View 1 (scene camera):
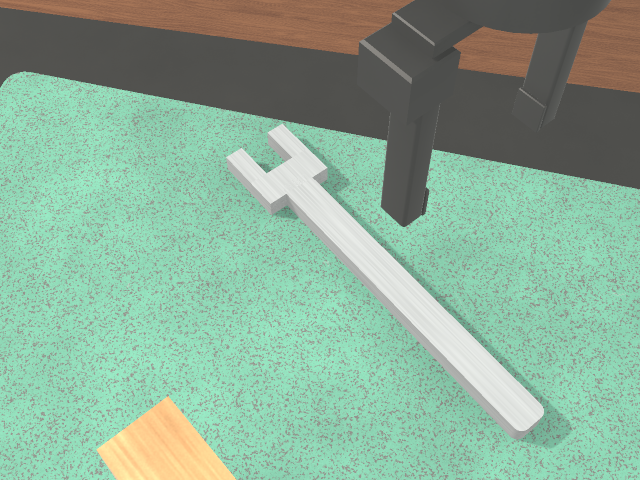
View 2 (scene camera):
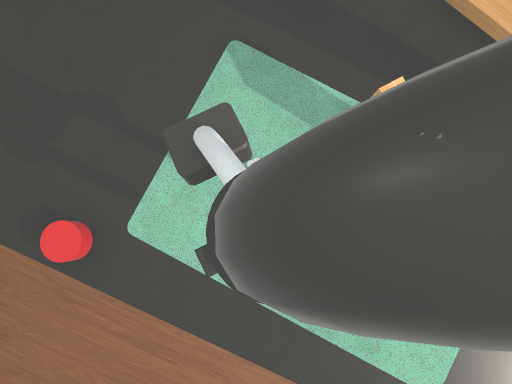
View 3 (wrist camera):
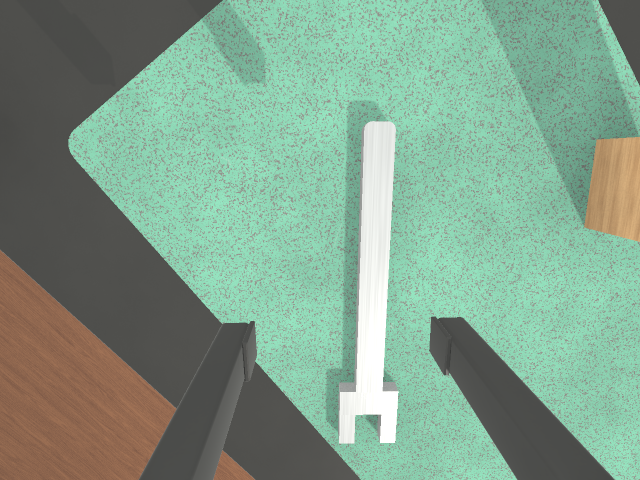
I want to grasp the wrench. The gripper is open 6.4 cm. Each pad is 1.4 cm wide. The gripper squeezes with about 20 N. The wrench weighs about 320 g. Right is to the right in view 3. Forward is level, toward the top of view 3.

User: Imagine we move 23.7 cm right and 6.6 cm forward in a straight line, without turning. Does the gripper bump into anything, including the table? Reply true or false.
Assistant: true
